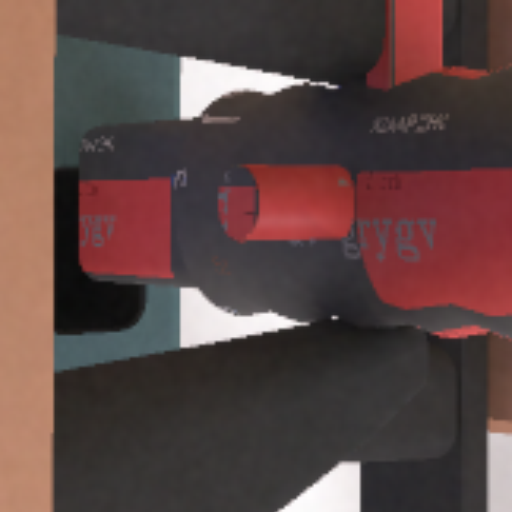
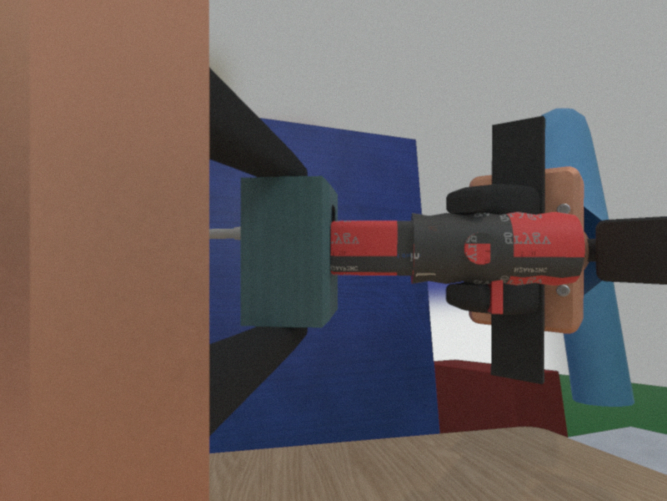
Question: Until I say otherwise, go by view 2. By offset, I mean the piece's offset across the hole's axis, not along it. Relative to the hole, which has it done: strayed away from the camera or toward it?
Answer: toward
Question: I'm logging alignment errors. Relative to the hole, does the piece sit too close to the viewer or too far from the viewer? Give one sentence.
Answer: It sits too close to the viewer.
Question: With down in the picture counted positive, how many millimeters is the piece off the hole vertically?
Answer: 4.7 mm
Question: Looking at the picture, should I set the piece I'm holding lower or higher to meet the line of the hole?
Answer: higher
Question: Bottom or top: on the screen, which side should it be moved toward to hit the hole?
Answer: top
